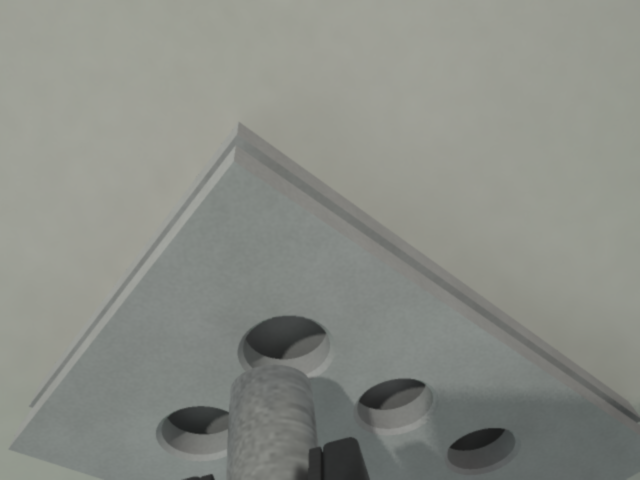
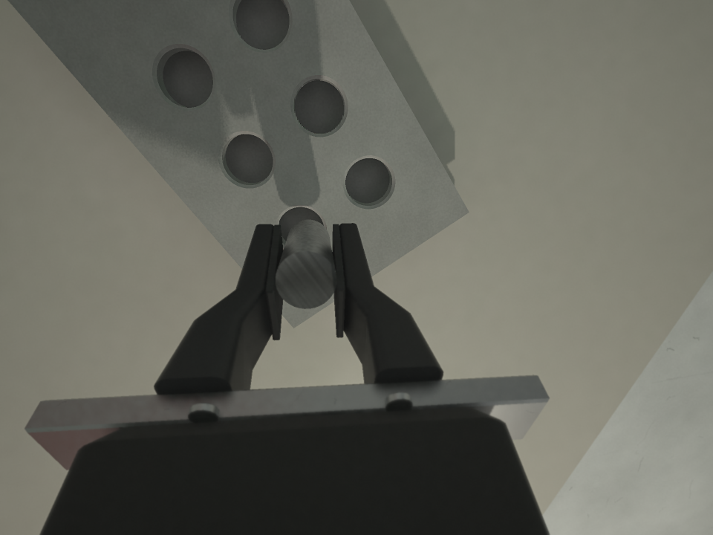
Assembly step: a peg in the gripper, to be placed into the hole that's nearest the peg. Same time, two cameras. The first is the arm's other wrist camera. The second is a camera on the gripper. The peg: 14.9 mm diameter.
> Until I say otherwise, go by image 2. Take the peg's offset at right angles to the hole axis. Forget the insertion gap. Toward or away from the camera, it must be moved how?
Toward the camera
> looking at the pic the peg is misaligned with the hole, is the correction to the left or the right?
to the left
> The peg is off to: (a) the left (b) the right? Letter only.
b
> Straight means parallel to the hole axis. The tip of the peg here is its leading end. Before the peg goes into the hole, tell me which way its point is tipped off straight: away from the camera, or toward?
Away
